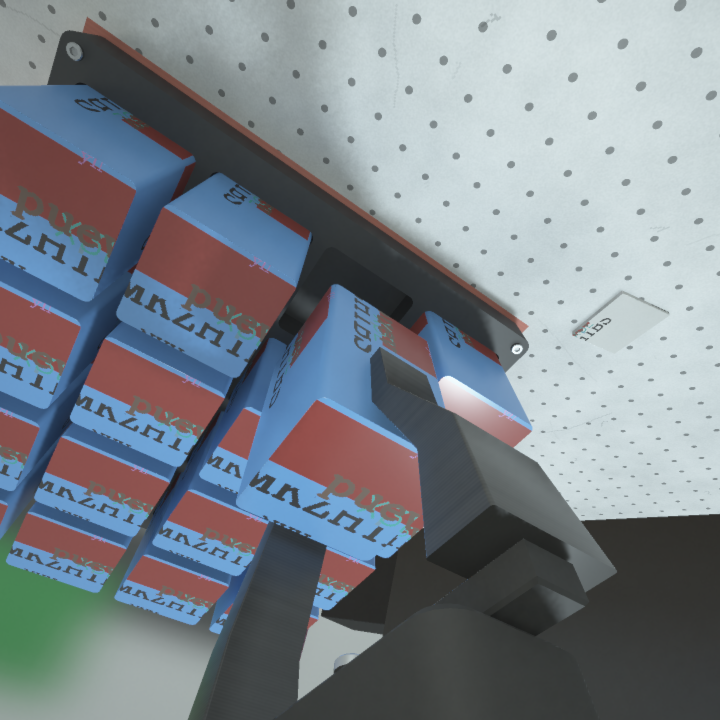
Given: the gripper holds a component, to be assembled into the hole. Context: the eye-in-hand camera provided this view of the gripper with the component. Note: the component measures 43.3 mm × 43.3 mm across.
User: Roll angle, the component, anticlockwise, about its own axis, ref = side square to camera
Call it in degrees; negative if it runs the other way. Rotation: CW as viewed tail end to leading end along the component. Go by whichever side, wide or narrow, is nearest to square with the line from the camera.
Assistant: -33
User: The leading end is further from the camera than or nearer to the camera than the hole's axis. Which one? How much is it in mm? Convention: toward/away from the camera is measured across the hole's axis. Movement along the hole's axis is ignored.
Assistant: 1.6 mm further
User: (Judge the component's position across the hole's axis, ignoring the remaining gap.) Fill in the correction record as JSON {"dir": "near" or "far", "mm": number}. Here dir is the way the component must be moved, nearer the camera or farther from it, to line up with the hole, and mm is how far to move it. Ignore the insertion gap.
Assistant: {"dir": "near", "mm": 1.6}
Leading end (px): (350, 356)
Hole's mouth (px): (344, 313)
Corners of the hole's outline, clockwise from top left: (329, 243), (416, 301), (358, 372), (275, 325)
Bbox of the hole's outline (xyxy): [275, 243, 416, 372]
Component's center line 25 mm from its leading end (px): (349, 394)
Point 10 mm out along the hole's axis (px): (344, 323)
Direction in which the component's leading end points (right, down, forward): [0.00, -0.52, 0.85]
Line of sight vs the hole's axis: 25°
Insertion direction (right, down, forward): [0.00, -0.52, 0.85]
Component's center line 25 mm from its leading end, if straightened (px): (349, 394)
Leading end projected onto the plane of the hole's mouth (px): (351, 316)
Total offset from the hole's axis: 3.5 mm
